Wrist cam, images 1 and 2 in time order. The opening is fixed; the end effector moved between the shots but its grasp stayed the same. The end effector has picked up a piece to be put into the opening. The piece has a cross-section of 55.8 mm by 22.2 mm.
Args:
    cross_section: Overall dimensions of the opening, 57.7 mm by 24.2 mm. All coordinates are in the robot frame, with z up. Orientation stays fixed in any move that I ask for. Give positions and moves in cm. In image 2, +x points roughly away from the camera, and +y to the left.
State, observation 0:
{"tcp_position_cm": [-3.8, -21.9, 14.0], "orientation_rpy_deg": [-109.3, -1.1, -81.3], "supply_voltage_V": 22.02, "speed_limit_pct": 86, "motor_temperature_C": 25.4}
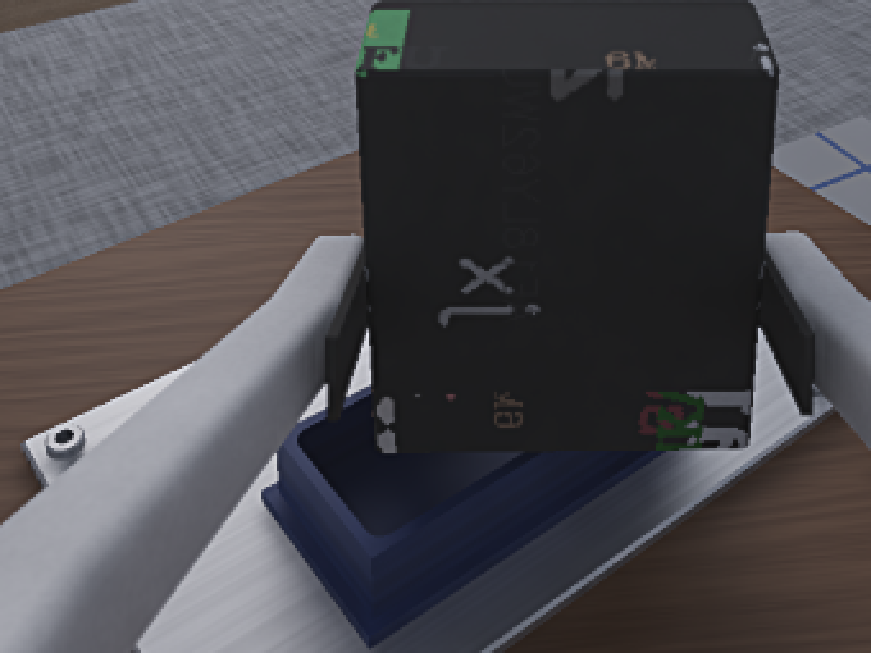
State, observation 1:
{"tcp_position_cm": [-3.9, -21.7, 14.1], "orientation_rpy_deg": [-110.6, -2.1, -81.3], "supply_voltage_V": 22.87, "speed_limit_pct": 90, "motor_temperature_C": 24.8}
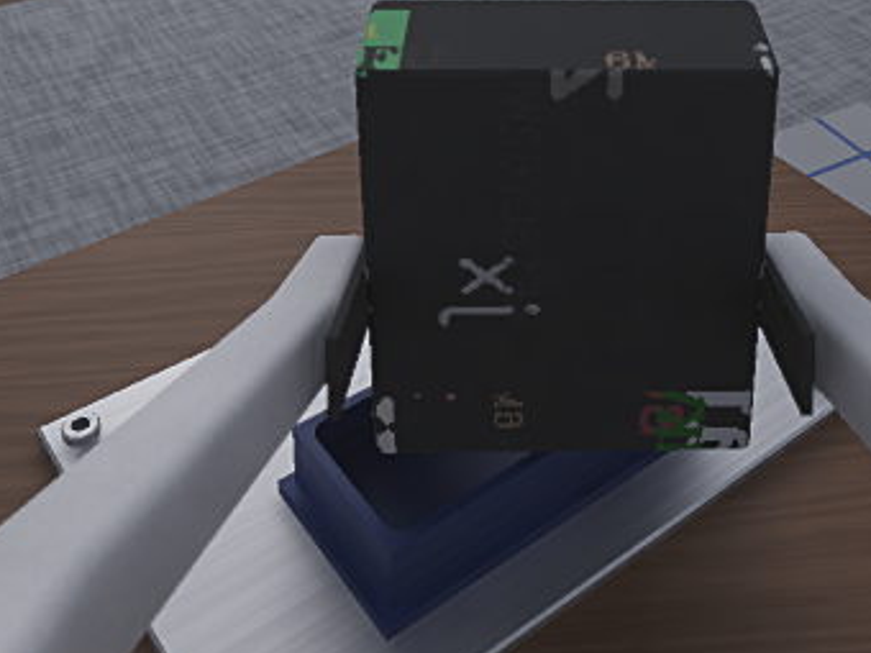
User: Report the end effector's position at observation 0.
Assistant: [-3.8, -21.9, 14.0]
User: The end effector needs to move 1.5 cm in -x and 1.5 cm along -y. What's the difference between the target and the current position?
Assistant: [-1.5, -1.5, 0.0]
